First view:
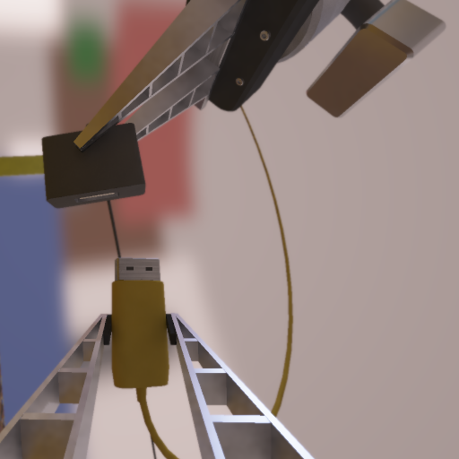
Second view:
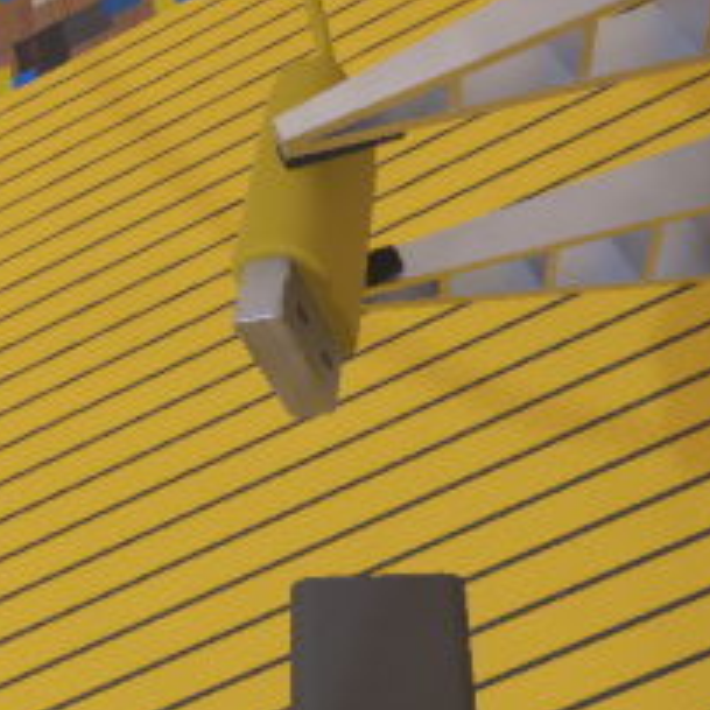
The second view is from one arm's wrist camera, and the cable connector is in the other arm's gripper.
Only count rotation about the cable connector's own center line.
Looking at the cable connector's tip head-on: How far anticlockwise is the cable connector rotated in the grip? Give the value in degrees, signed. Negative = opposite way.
17.4
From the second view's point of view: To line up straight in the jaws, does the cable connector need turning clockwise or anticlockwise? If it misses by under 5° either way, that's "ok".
clockwise
